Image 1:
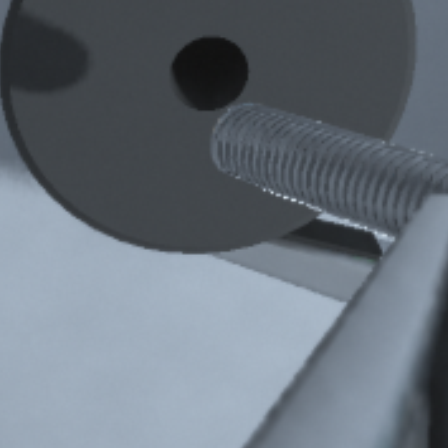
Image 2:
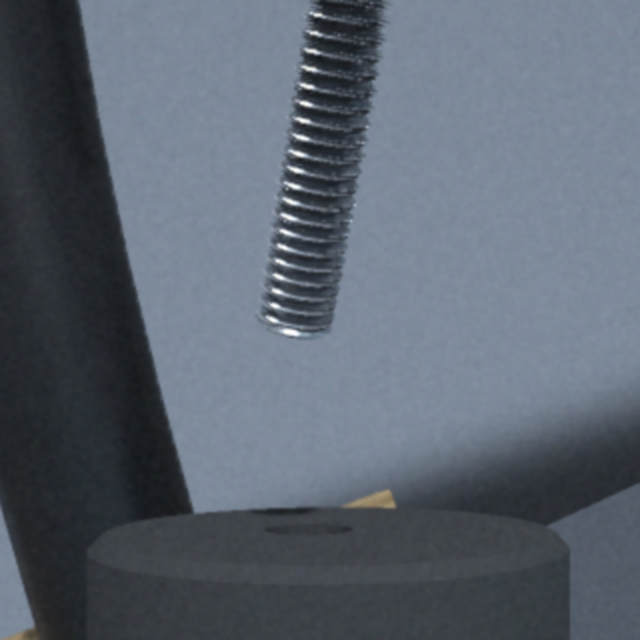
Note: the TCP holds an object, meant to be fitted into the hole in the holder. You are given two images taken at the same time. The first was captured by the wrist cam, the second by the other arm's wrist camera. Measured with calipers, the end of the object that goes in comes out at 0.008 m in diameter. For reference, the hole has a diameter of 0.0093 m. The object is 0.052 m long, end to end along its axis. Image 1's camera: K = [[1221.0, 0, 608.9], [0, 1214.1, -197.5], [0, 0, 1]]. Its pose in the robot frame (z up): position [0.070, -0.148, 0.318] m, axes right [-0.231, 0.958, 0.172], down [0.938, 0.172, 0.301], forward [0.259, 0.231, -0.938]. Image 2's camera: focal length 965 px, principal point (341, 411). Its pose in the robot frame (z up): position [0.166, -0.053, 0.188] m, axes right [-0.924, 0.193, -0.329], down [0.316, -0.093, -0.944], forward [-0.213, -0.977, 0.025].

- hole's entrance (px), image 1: (209, 73)
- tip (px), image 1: (241, 138)
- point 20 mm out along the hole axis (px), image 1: (212, 114)
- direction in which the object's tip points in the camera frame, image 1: [-0.73, 0.01, 0.68]
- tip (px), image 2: (293, 324)
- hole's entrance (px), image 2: (308, 529)
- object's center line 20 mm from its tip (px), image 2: (327, 126)
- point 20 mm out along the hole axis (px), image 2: (307, 340)
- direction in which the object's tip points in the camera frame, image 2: [-0.18, 0.88, 0.44]
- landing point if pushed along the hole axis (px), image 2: (295, 533)
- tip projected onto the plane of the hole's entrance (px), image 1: (234, 91)
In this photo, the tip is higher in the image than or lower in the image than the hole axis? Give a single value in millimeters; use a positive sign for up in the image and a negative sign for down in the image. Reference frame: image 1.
-2
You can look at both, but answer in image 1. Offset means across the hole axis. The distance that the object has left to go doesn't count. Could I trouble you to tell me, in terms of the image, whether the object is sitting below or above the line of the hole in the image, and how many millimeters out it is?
Below, 2 mm
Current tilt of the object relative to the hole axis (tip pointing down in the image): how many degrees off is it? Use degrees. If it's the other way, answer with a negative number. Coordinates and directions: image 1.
+0.8
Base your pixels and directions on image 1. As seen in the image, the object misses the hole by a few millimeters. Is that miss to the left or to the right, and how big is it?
To the right, 3 mm
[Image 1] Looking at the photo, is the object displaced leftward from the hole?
No
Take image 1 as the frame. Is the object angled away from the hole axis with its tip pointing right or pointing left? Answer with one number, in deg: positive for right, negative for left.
-28.0
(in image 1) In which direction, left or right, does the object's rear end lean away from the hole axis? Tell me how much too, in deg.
28.0° right
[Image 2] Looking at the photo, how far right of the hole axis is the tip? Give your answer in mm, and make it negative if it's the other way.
-1
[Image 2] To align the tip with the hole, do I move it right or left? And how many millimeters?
1 mm right
